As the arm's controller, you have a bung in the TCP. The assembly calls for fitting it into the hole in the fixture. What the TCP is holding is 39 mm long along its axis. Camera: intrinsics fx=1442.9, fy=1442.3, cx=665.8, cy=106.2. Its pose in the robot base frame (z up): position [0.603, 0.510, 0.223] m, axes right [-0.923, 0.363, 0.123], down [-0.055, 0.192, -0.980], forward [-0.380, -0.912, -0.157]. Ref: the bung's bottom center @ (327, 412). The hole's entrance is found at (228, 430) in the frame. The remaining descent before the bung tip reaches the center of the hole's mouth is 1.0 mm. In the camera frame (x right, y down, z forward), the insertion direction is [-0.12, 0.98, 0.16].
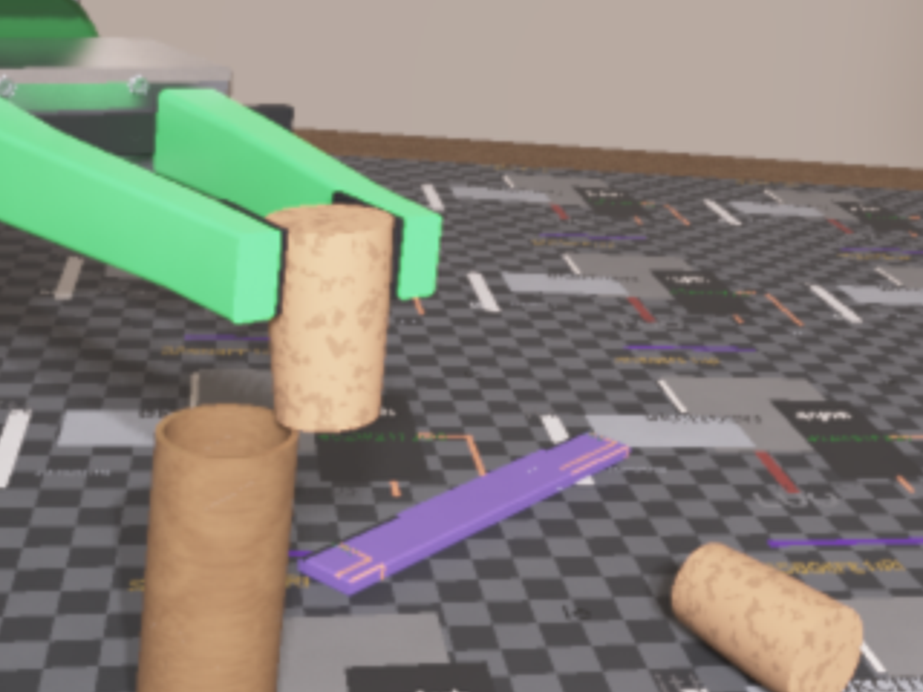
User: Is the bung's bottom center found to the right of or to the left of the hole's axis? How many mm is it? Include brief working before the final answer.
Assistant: Bottom at (327, 412), hole at (228, 430)
Gap along the axis ≈ 1.0 mm
Pushed straight in, it lands at (327, 417)
Its miss has a component of 97.7 px right
Scale that way ≈ 5.3 px/mm
Offset = 97.7 / 5.3 = 18.4 mm
=> 18.4 mm right
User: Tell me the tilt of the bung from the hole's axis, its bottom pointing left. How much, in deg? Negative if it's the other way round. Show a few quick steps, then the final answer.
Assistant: Bottom at (327, 412)
30 mm back along its center line: (328, 266)
If it were straight, that would be at (340, 267)
The difference has a component of 11.9 px left
At about 5.23 px/mm, that's 11.9 / 5.23 = 2.3 mm
Its upper end leans asin(2.3 / 30) = 4° that way, so its bottom points right
=> -4
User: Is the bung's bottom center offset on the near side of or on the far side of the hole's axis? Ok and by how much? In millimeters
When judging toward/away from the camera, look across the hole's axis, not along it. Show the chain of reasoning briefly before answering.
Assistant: Bottom at (327, 412), hole at (228, 430)
Gap along the axis ≈ 1.0 mm
Pushed straight in, it lands at (327, 417)
Its miss has a component of 16.2 px to the far side
Scale that way ≈ 2.02 px/mm
Offset = 16.2 / 2.02 = 8.0 mm
=> 8.0 mm to the far side
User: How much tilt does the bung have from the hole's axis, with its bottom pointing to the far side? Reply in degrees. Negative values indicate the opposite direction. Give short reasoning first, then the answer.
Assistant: If it were straight, the bung would be seen about 68° from end-on
It's seen about 69° from end-on
Its upper end leans 69 - 68 = 1° to the far side, so its bottom points to the near side
=> -1
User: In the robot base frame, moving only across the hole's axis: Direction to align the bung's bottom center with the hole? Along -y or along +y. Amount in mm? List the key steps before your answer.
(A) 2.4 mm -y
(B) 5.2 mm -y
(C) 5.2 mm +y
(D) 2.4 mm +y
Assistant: Move right ≈ -18.4 mm, along [-0.99, 0.15, 0.00]
Move to the far side ≈ -8.0 mm, along [-0.15, -0.99, 0.00]
y: -18.4 × 0.15 + -8.0 × -0.99 = 5.2 mm
=> C
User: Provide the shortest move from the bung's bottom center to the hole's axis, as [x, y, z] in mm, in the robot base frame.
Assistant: [19.4, 5.2, 0.0]
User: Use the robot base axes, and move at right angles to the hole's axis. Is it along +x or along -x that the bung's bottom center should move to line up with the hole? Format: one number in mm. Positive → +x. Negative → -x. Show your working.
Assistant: Move right ≈ -18.4 mm, along [-0.99, 0.15, 0.00]
Move to the far side ≈ -8.0 mm, along [-0.15, -0.99, 0.00]
x: -18.4 × -0.99 + -8.0 × -0.15 = 19.4 mm
=> 19.4
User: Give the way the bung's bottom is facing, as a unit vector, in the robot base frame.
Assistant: [-0.07, 0.04, -1.00]
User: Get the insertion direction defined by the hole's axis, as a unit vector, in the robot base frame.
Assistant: [0.00, 0.00, -1.00]
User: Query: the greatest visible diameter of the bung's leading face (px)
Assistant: 105
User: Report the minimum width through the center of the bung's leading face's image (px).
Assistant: 37
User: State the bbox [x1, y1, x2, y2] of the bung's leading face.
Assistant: [274, 394, 379, 431]
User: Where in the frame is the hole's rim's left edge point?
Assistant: (163, 428)
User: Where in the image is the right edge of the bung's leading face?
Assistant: (379, 410)
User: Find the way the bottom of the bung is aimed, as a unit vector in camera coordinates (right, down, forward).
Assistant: [-0.04, 0.99, 0.15]
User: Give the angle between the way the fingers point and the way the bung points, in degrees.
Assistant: 87
